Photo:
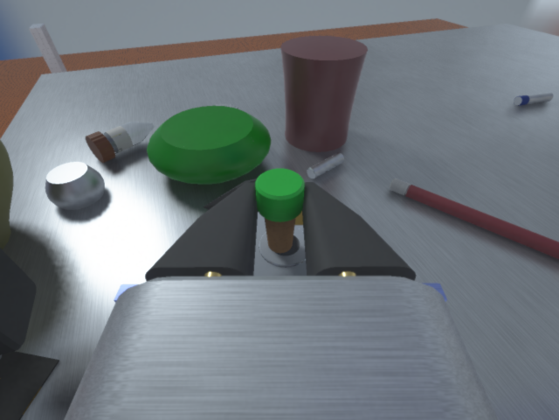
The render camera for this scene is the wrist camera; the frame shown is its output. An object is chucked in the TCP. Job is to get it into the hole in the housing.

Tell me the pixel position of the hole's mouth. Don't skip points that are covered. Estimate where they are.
[285, 244]
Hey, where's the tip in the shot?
[280, 243]
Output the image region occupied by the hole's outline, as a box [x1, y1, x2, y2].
[270, 233, 299, 255]
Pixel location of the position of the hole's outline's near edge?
[285, 255]
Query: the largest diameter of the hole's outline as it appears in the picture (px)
29
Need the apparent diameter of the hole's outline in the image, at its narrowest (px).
23
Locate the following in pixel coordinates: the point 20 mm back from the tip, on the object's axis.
[280, 212]
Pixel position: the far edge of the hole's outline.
[285, 233]
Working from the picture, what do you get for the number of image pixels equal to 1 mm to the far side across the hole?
1.6
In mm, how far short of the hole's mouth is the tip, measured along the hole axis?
0.2 mm
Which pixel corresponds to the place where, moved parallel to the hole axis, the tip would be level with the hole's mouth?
[280, 243]
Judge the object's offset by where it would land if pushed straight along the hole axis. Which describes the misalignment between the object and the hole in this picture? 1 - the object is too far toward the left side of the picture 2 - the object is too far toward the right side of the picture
1
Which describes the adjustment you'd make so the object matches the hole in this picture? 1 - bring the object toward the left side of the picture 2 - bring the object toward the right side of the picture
2
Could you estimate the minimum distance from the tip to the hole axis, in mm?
2.4
